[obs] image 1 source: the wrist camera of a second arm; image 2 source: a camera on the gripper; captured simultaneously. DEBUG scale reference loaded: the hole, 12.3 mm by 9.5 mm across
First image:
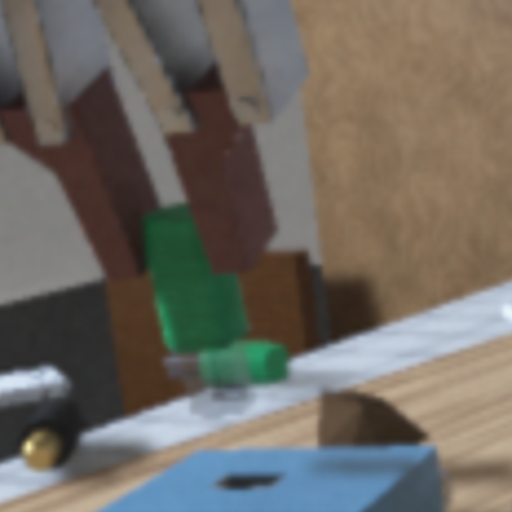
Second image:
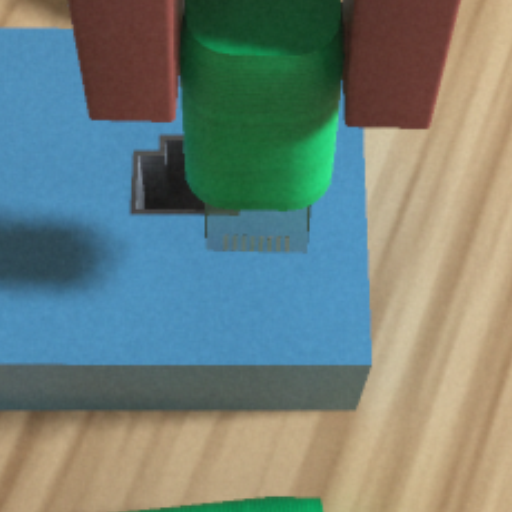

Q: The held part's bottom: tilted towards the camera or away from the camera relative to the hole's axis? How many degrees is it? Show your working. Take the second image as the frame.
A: If it were straight, the held part would be seen about 20° from end-on
It's seen about 29° from end-on
Its top leans 29 - 20 = 9° away from the camera, so its bottom points towards the camera
Answer: towards, 9°

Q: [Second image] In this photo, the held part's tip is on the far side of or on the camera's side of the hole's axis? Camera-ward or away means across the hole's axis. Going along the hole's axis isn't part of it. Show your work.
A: The second image: bottom at [257, 227], hole at [185, 182]
The first image: bottom at [224, 408], hole at [249, 480]
Let g be the gap along the axis, d the offset away from the second image's camera, and s the offset to the right in the second image
s ≈ 8.5 mm
In the second image it looks -5.9 mm out along the axis: 0.37 g + 0.93 d - 0.06 s = -5.9
In the first image it looks 15.3 mm out along the axis: 0.97 g - 0.24 d + 0.11 s = 15.3
Solving: g = 12.2 mm, d = -10.6 mm
Answer: camera's side

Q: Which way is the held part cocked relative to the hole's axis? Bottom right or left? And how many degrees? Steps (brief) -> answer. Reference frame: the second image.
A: Bottom at [257, 227]
30 mm back along its center line: [261, 78]
If it were straight, that would be at [261, 122]
The difference has a component of 1.4 px right
At about 10.17 px/mm, that's 1.4 / 10.17 = 0.1 mm
Its top leans asin(0.1 / 30) = 0° that way
Answer: 0°

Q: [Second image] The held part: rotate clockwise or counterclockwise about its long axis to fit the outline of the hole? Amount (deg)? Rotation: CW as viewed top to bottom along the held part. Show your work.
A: Across its bottom, its midline runs from [207, 226] to [306, 228]
Matched to the hole, that would run from [207, 227] to [306, 227]
So it's rolled about 1° clockwise
Answer: counterclockwise, 1°

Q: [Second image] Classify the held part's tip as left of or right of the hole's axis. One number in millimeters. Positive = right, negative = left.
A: 8.5

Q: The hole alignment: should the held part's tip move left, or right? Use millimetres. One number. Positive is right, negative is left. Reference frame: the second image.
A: -8.5
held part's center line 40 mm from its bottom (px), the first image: [182, 221]
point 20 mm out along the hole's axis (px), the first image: [236, 382]
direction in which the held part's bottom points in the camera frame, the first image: [0.15, 0.93, 0.34]
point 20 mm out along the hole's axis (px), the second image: [180, 118]
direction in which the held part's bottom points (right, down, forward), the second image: [-0.03, 0.62, 0.78]
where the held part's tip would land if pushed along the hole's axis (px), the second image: [255, 261]
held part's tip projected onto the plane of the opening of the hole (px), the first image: [231, 466]
